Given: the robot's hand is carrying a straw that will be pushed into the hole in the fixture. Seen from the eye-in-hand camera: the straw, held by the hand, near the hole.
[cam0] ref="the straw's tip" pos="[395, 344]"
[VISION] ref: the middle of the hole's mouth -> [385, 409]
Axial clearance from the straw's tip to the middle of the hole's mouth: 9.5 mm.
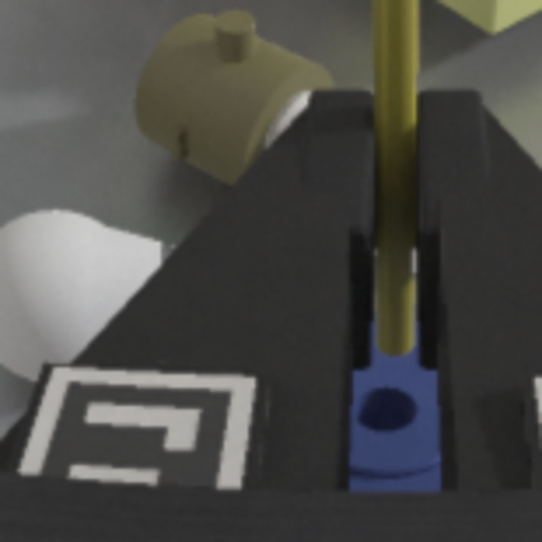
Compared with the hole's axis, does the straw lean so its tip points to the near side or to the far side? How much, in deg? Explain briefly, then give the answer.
If it were straight, the straw would be seen about 48° from end-on
It's seen about 48° from end-on
Its back end leans 48 - 48 = 0°
So: 0 deg
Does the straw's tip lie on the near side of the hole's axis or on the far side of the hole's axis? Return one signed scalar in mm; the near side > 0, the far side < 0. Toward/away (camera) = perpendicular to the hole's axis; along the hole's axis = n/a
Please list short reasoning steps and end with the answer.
Tip at [395, 344], hole at [385, 409]
Gap along the axis ≈ 9.5 mm
Pushed straight in, it lands at [395, 398]
Its miss has a component of 10.7 px to the far side
Scale that way ≈ 5.54 px/mm
Offset = 10.7 / 5.54 = 1.9 mm
So: -1.9
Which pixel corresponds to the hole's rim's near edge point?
[385, 432]
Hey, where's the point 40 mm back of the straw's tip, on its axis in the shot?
[395, 54]
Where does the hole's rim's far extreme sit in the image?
[385, 387]
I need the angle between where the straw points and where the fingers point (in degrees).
90 deg
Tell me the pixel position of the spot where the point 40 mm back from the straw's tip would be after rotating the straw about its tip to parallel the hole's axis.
[395, 54]
